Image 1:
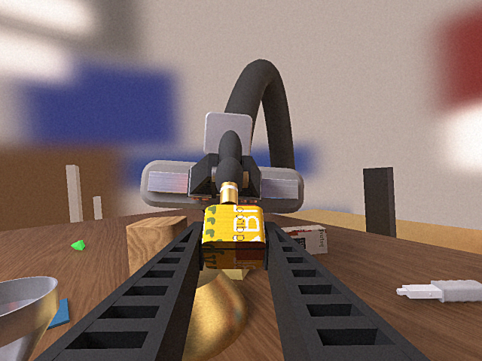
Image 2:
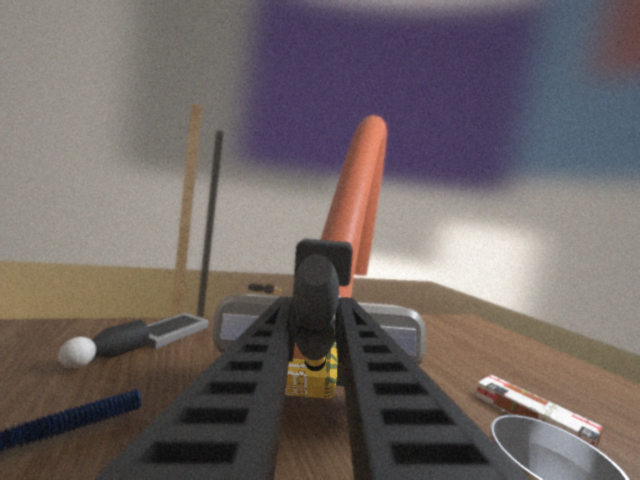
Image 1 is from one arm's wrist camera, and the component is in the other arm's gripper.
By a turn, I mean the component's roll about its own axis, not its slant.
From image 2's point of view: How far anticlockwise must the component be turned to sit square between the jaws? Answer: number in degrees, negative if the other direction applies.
3.4

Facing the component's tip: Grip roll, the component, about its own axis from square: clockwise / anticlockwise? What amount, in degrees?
anticlockwise, 3.4°

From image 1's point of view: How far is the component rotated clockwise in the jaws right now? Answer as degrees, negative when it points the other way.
-3.4
